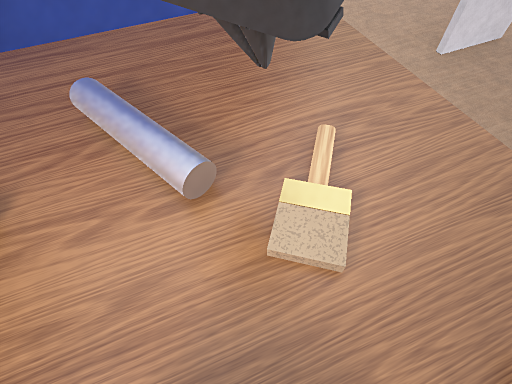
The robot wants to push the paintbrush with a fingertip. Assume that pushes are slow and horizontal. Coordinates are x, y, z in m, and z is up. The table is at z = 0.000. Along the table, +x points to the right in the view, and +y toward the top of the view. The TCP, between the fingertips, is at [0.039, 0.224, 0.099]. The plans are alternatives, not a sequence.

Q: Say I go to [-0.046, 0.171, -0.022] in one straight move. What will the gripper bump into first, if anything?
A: The solid steel rod

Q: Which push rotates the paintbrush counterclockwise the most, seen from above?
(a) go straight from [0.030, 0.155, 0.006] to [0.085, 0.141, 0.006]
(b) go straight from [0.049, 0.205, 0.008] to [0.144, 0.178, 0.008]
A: (a)

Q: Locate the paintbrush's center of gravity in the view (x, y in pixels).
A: [315, 198]

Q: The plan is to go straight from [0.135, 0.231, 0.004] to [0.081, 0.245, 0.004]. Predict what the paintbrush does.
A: It slides, and turns counterclockwise by about 25° (seen from above).

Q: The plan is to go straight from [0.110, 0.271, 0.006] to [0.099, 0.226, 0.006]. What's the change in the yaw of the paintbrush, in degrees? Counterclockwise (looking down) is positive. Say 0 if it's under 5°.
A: 0

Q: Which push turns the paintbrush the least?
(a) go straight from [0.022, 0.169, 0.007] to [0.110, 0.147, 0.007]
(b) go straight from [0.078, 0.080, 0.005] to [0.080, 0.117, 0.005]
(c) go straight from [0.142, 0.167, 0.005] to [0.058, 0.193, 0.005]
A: (b)

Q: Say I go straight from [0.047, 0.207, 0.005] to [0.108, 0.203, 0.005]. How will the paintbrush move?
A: It slides, and turns clockwise by about 20° (seen from above).

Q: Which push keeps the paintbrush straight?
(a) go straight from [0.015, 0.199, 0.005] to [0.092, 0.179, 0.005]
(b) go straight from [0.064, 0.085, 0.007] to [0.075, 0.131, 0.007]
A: (b)
